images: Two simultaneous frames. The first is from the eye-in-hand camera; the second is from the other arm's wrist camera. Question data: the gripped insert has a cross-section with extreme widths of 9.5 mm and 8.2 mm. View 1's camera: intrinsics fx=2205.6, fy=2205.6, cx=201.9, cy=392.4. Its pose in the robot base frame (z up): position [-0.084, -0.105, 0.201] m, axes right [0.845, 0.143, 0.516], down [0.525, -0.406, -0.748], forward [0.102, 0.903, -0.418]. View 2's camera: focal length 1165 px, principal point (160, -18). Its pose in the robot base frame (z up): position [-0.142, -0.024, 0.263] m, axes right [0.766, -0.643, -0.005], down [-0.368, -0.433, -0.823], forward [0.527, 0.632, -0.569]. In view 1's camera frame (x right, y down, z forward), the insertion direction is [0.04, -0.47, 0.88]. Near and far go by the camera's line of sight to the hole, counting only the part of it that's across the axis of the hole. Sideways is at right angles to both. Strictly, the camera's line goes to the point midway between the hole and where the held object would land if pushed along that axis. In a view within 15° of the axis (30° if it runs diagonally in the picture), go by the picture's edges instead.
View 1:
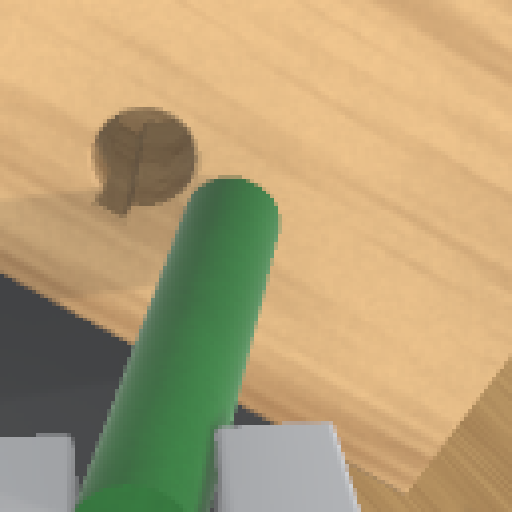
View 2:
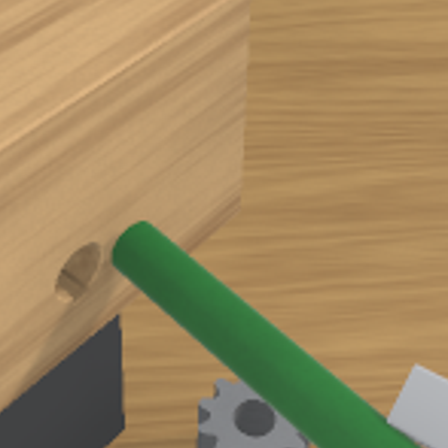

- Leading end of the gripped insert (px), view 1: (231, 222)
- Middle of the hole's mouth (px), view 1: (143, 159)
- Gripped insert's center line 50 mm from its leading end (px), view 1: (148, 493)
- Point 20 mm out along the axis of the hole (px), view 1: (126, 258)
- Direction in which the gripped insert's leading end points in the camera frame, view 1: [0.12, -0.41, 0.90]
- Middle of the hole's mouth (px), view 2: (80, 272)
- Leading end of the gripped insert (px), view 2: (132, 245)
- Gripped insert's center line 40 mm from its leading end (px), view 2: (341, 424)
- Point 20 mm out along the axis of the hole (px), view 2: (185, 351)
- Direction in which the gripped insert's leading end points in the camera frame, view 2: [-0.66, -0.42, 0.62]
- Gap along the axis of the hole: 0.002 m
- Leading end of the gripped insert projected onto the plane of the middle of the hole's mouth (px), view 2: (124, 239)
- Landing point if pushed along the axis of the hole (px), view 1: (232, 214)

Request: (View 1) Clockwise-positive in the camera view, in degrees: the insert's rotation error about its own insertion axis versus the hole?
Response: -33°

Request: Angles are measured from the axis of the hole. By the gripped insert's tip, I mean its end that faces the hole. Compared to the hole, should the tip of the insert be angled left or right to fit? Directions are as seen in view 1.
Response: Left.

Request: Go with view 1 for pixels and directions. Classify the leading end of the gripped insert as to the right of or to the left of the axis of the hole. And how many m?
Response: Right, 0.008 m

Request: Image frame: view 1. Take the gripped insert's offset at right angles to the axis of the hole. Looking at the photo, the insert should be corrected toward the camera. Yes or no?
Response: Yes

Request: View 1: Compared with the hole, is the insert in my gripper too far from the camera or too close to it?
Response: It's too far from the camera.
